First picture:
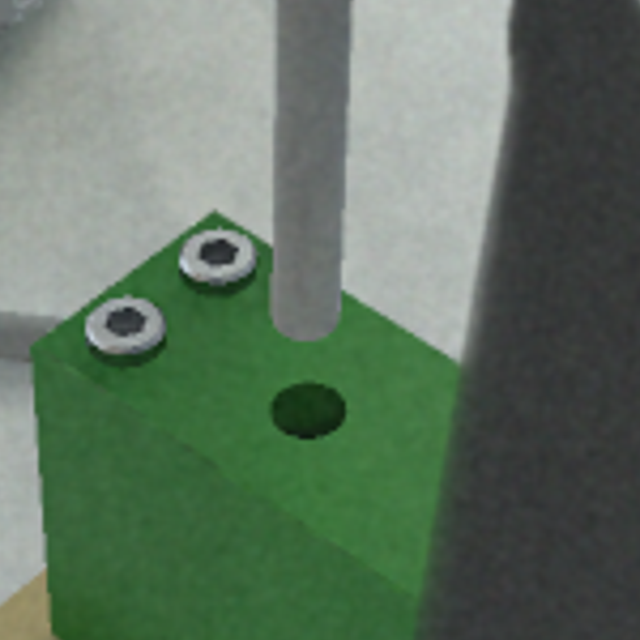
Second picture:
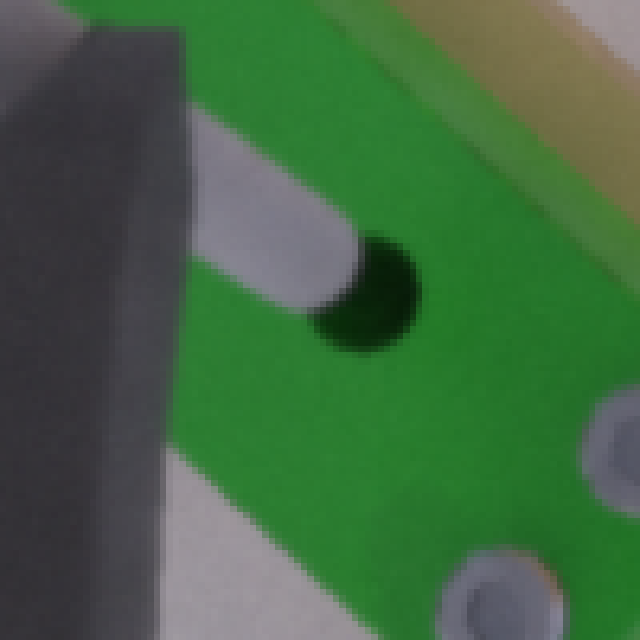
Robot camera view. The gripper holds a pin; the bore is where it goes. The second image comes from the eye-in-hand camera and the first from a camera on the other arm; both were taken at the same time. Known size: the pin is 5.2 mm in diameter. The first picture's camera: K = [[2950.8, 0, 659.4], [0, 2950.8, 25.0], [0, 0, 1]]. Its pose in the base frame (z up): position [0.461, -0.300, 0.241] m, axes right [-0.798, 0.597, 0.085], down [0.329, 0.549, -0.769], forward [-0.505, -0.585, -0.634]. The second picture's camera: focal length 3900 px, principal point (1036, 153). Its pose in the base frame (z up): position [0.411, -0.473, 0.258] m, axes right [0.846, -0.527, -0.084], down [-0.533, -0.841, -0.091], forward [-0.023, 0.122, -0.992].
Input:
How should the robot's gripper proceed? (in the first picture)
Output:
Tilt the pin's rear end 7 degrees farther from the camera, pivoting on its tip. Shift the pin 1 mm farther from the camera. Then push it straight in.

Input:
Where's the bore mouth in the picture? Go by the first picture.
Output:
(308, 410)

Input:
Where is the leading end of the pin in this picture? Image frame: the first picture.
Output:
(305, 313)

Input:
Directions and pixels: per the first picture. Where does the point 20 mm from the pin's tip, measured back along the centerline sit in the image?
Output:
(310, 143)

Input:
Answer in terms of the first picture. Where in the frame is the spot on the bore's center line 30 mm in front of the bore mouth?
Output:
(312, 129)

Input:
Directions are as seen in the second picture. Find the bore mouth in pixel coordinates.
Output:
(362, 293)

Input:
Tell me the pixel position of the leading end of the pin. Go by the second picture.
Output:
(303, 254)

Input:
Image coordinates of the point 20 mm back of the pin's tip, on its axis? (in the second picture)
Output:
(173, 166)

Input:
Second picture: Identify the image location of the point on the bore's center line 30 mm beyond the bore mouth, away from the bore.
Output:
(182, 254)

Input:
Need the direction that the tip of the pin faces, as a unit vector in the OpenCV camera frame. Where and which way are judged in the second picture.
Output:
[0.09, 0.21, 0.97]

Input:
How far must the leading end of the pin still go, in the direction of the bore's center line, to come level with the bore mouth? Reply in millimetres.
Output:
12 mm

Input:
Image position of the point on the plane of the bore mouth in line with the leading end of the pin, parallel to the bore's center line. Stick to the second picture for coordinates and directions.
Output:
(368, 270)

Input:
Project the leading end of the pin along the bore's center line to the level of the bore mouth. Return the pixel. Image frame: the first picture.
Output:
(304, 421)
